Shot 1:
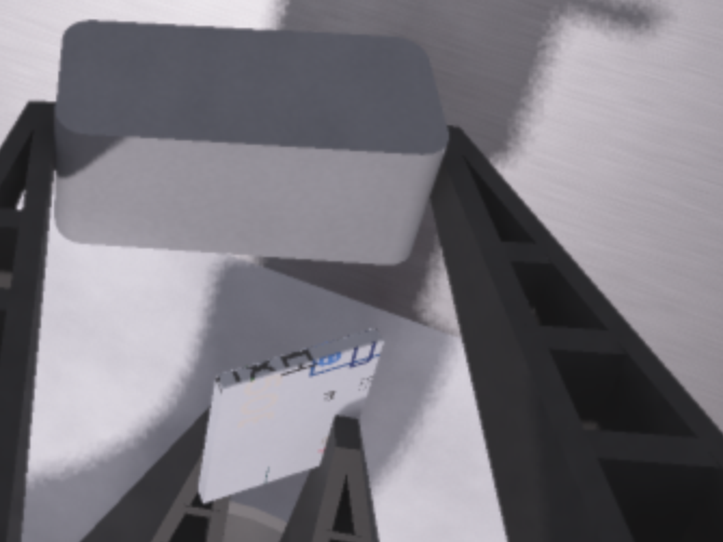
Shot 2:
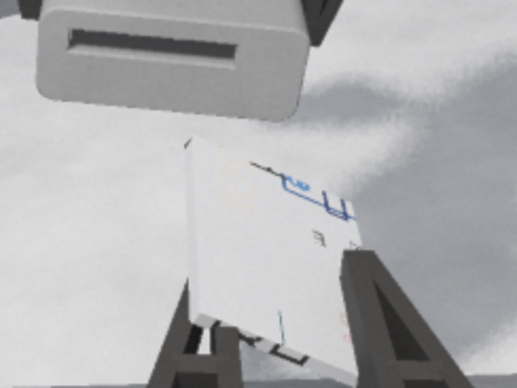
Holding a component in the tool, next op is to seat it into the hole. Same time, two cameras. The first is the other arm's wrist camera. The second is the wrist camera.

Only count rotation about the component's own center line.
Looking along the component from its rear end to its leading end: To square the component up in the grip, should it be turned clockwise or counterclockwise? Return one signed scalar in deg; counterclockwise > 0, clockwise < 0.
27
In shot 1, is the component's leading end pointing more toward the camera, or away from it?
Toward
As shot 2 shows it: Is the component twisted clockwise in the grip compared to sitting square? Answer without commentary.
Yes
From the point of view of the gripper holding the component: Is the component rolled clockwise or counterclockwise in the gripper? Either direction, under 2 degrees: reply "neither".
Clockwise
